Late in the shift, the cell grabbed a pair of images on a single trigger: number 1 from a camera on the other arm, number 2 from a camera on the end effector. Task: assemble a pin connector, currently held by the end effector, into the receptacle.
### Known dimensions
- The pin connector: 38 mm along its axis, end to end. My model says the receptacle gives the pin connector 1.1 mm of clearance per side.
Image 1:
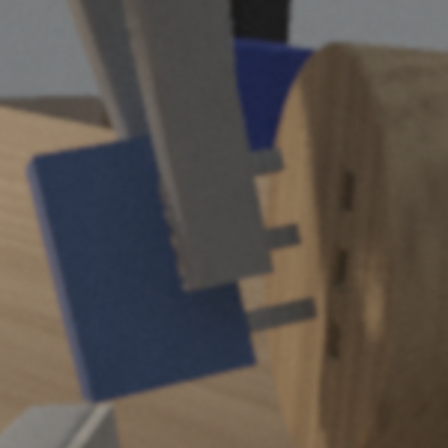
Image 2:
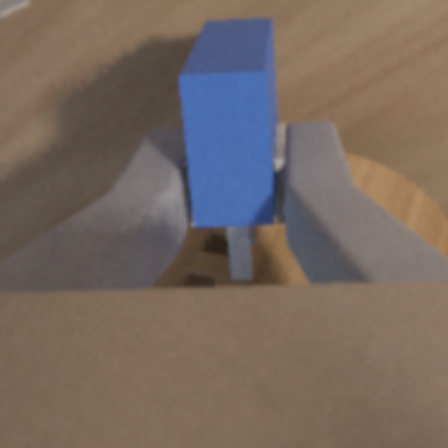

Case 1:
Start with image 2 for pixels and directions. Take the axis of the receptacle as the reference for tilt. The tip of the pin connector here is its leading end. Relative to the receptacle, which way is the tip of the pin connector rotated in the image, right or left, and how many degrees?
Left, 2 degrees
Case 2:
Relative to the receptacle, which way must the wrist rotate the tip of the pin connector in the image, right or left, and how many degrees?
Right, 2 degrees
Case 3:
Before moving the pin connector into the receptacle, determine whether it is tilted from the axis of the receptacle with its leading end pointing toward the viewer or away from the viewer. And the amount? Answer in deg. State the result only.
Toward, 13°
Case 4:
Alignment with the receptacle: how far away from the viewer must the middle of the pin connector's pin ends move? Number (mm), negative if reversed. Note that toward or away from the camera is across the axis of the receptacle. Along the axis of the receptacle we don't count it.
6.4
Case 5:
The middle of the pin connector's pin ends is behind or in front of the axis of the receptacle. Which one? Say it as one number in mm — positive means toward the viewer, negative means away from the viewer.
6.4
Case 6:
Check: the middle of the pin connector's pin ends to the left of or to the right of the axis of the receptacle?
Right
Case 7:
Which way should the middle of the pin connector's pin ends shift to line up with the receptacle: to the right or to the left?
Left
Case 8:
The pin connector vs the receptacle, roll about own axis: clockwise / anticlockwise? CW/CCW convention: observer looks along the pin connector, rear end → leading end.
Anticlockwise
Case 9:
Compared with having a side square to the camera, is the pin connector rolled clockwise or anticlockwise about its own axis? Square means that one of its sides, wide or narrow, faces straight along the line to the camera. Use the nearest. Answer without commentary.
Clockwise
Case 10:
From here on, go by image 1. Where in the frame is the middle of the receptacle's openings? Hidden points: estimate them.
[339, 268]
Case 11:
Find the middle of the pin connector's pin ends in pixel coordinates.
[296, 234]
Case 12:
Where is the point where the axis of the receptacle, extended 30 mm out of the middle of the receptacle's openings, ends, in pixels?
[148, 264]
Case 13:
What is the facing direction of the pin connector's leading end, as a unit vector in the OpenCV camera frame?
[0.91, -0.24, 0.34]
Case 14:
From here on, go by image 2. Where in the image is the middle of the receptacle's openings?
[219, 241]
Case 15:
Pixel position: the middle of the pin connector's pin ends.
[246, 240]
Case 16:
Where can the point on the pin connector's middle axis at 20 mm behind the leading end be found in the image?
[238, 141]
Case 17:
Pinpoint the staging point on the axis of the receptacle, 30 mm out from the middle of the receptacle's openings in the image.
[203, 114]
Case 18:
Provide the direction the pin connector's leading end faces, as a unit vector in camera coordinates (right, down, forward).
[0.06, 0.93, 0.36]
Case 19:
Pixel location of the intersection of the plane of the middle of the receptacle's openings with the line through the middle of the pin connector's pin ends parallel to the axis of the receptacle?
[248, 260]
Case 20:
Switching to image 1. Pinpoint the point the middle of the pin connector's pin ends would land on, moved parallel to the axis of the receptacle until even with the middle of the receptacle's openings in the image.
[327, 235]
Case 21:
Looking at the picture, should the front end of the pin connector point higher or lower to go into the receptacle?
lower
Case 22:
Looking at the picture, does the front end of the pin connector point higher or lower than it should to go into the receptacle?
higher
